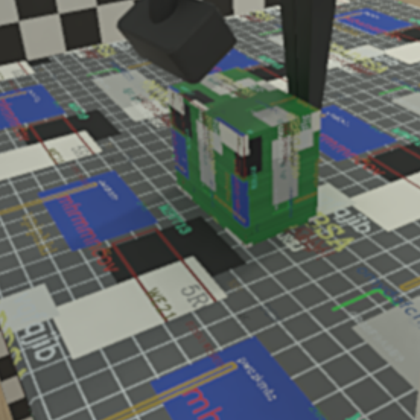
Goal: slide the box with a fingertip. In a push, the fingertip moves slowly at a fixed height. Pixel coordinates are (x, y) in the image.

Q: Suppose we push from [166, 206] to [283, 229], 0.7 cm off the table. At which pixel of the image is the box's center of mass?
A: [241, 152]

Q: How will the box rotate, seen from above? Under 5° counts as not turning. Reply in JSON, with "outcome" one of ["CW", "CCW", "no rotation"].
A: {"outcome": "CCW"}
